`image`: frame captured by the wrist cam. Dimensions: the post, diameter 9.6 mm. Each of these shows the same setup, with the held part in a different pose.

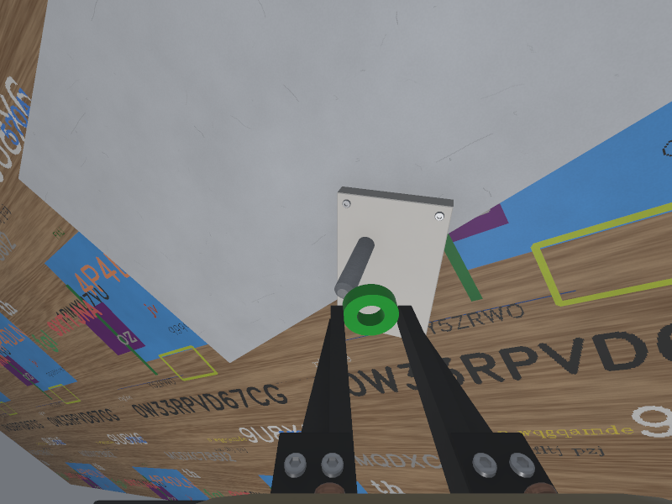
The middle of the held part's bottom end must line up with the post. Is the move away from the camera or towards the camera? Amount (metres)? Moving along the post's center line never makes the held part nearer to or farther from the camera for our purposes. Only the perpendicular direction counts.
away, 0.0056 m
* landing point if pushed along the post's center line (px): (371, 296)
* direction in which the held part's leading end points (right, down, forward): [0.00, -0.53, 0.85]
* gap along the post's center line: 0.0057 m

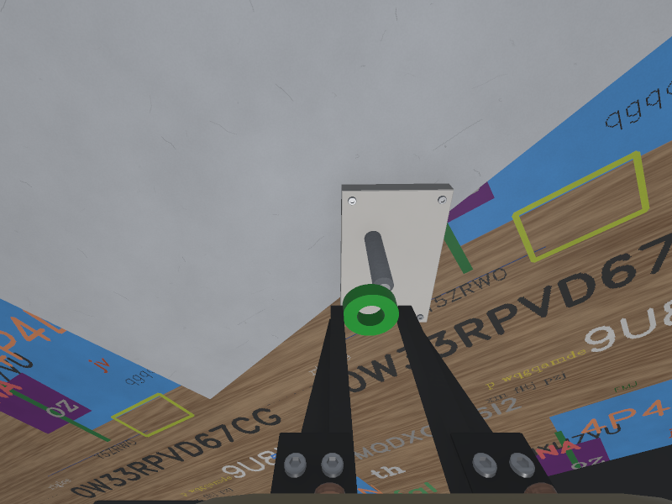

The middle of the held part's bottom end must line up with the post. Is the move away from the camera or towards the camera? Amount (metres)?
away, 0.0021 m
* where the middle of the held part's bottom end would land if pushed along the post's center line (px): (366, 287)
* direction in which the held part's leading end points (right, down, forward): [0.00, -0.53, 0.85]
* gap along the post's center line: 0.0109 m

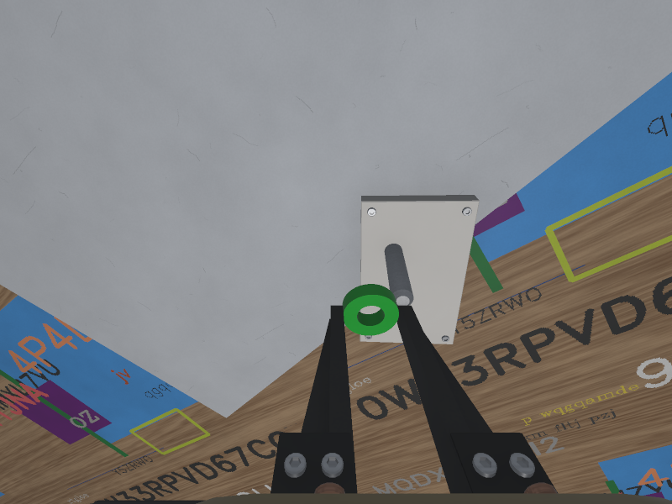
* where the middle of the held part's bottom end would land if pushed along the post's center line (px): (368, 300)
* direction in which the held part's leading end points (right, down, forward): [0.00, -0.53, 0.85]
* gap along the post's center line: 0.0026 m

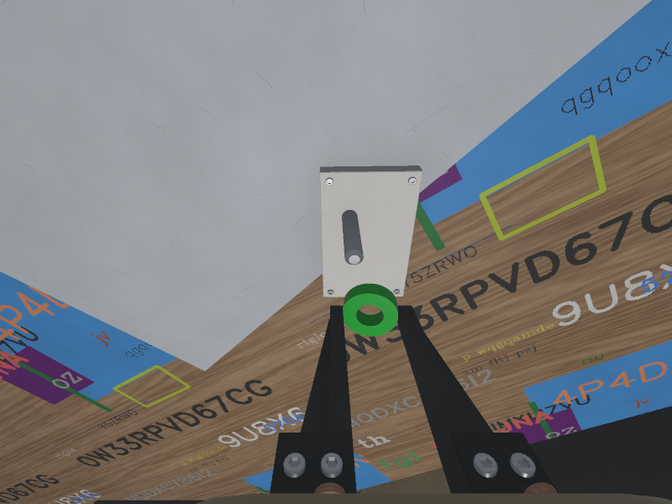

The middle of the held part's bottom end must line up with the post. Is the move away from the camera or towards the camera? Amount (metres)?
towards, 0.0011 m
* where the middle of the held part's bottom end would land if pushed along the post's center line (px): (363, 260)
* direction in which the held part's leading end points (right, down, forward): [0.14, -0.50, 0.86]
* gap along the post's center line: 0.0315 m

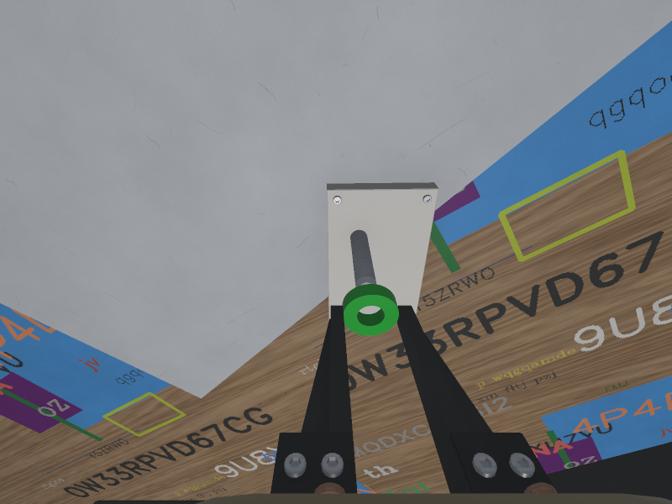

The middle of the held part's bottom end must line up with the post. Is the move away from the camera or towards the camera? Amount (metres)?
0.0000 m
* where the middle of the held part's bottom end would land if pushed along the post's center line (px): (366, 287)
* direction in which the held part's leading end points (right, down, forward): [0.00, -0.53, 0.85]
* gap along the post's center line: 0.0113 m

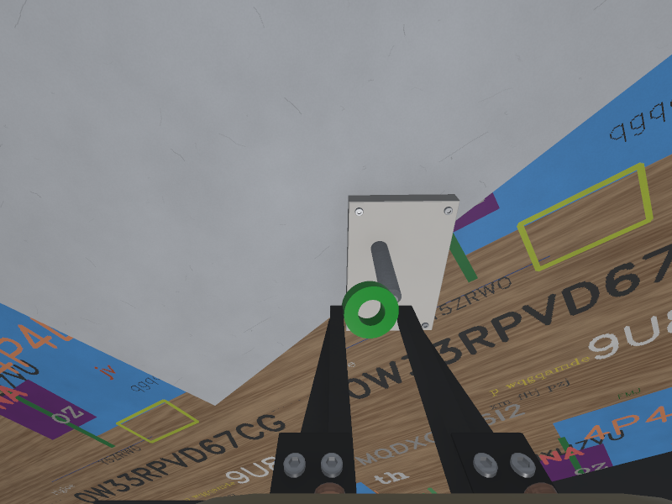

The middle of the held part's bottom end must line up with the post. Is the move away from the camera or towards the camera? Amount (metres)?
away, 0.0075 m
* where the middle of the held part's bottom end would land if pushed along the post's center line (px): (365, 292)
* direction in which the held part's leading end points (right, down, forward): [-0.13, -0.23, 0.97]
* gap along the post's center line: 0.0093 m

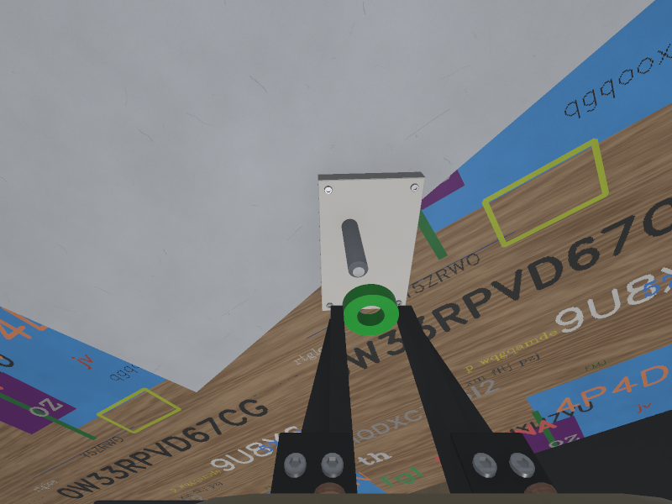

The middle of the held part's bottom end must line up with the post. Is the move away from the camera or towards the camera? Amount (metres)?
towards, 0.0023 m
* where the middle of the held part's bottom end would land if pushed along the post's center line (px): (362, 275)
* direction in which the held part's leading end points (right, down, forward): [0.00, -0.53, 0.85]
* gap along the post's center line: 0.0202 m

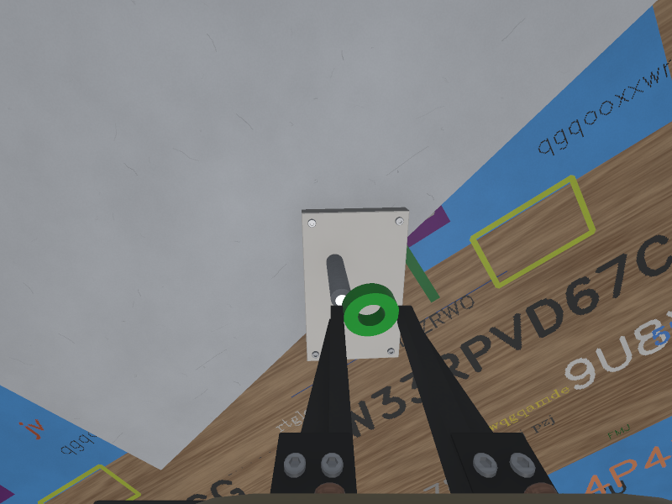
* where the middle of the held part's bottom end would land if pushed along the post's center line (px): (366, 299)
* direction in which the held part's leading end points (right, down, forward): [-0.10, -0.49, 0.87]
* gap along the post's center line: 0.0045 m
